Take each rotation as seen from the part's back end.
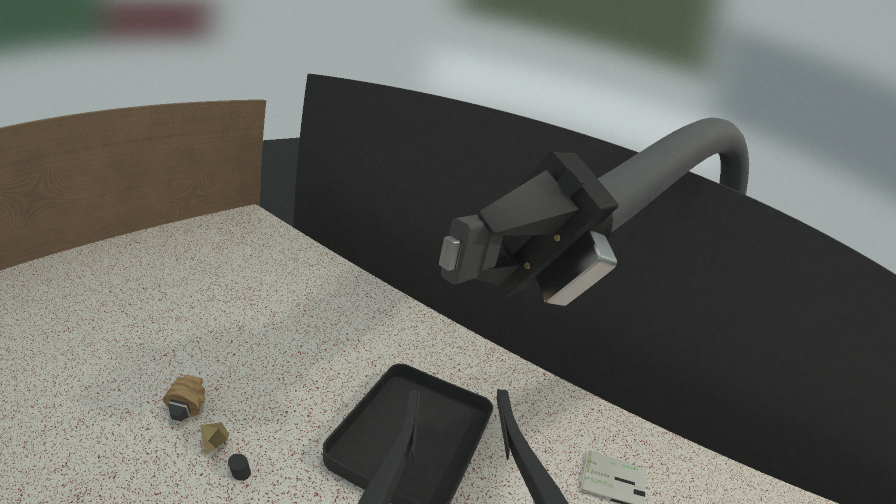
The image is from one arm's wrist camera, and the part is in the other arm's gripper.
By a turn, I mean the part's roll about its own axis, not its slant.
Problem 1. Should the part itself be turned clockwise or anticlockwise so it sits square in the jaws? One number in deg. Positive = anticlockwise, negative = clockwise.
28

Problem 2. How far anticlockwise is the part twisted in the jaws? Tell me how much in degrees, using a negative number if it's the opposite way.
-28
